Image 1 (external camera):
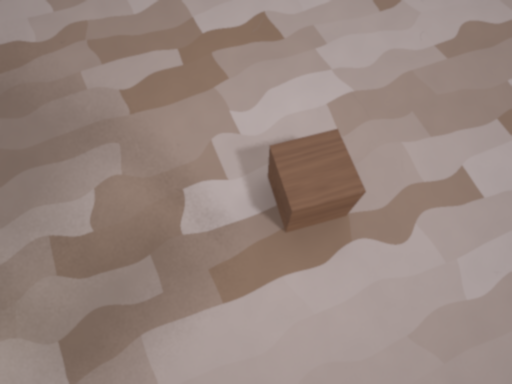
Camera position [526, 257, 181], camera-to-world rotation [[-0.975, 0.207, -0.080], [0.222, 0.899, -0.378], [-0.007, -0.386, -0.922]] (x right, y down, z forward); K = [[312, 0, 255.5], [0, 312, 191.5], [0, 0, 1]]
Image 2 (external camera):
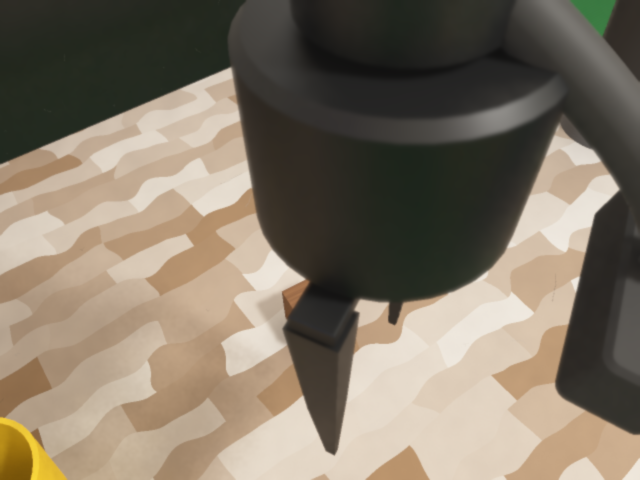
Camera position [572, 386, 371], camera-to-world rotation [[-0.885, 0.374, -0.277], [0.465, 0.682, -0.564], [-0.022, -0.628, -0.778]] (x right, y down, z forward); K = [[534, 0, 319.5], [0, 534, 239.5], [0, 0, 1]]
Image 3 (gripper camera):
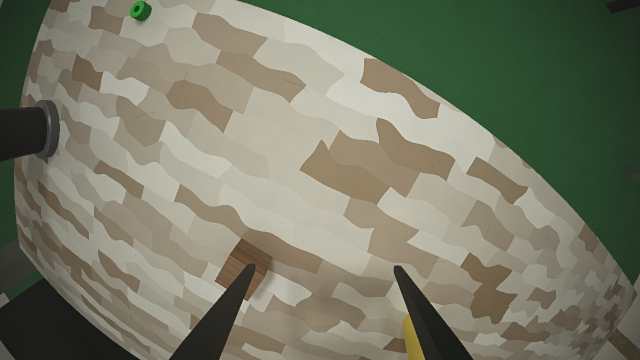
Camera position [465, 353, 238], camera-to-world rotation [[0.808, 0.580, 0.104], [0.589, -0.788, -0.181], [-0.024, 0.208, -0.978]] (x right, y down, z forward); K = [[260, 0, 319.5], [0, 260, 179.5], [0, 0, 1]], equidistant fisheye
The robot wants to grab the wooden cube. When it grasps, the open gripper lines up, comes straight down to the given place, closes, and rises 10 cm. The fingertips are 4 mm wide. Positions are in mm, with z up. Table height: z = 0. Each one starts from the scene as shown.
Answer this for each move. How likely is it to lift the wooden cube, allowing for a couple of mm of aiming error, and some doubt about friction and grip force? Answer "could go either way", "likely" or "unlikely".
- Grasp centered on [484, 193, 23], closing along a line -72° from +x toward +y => likely
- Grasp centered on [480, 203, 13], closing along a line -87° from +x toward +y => likely
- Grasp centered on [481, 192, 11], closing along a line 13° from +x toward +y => likely
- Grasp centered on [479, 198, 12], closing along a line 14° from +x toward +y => likely
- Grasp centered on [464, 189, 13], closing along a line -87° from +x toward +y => likely
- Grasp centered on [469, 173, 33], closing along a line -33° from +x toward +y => unlikely
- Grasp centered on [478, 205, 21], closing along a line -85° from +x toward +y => likely
